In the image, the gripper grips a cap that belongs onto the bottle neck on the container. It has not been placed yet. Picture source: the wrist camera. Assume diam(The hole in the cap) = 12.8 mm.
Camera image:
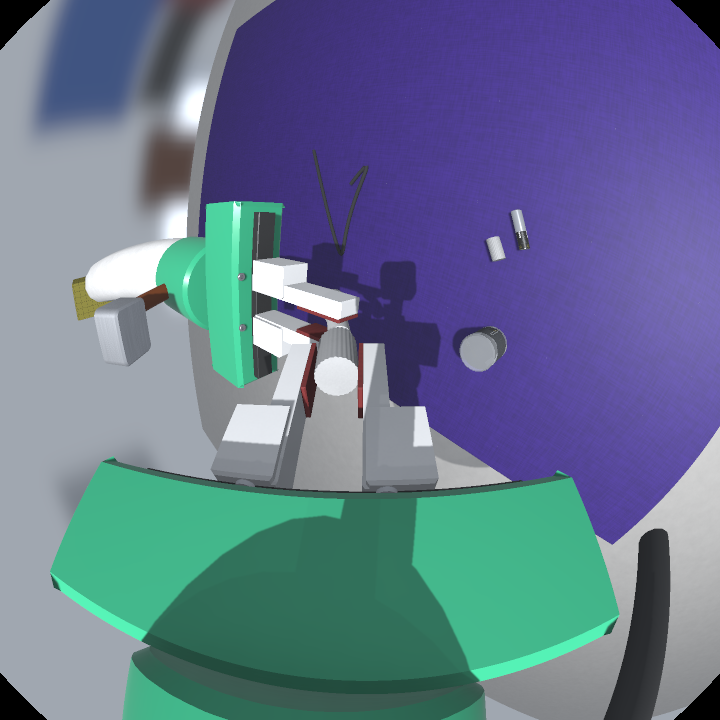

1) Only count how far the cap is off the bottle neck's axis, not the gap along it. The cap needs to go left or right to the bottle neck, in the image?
Right
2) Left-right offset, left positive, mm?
2.0 mm
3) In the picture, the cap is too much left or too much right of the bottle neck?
Too much left
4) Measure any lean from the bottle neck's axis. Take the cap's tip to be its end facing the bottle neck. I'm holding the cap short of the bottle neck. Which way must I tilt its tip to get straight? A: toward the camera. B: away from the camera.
A
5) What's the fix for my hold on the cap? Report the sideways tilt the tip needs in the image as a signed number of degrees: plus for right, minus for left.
-4°
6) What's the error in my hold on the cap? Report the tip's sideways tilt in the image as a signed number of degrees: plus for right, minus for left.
4°
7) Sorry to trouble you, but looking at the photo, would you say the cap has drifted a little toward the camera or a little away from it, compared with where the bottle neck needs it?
away
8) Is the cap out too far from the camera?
Yes
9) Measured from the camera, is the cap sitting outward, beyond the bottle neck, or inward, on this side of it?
Outward
